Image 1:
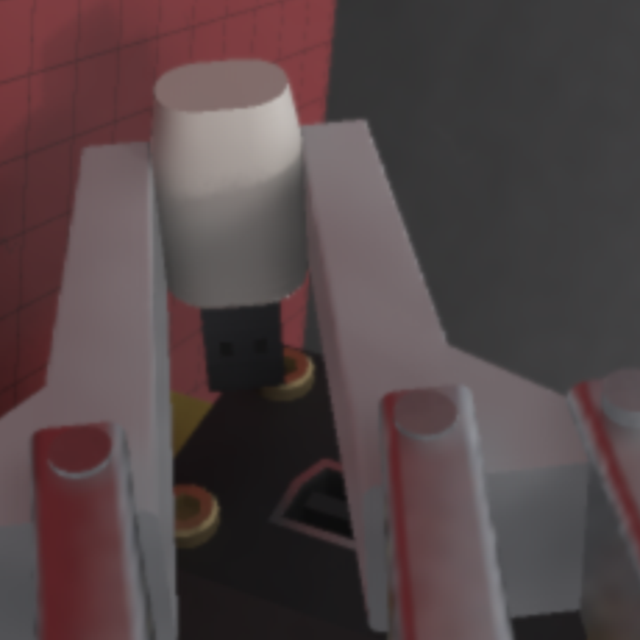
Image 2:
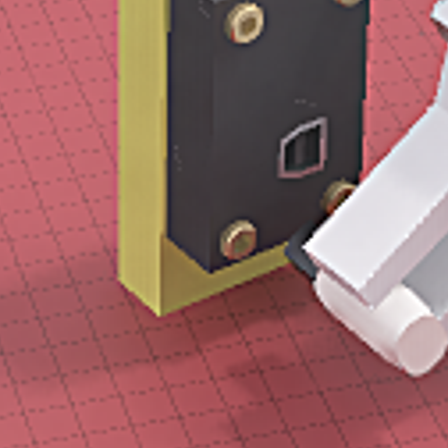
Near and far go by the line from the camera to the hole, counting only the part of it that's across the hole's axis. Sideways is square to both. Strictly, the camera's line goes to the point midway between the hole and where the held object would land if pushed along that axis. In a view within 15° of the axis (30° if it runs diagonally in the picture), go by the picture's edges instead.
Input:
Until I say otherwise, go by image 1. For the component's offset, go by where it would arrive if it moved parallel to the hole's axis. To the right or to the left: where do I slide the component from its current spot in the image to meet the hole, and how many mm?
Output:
To the right, 8.4 mm

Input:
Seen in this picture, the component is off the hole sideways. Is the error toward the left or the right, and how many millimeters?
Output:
Toward the left, 8.4 mm

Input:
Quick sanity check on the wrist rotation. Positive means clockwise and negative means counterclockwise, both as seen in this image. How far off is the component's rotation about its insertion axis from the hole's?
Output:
-30.8°

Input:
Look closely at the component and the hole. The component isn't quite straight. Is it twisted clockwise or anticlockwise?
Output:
anticlockwise

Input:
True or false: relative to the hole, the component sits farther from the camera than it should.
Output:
True

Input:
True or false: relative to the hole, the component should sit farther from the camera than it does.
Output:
False

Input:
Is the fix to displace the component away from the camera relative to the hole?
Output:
No
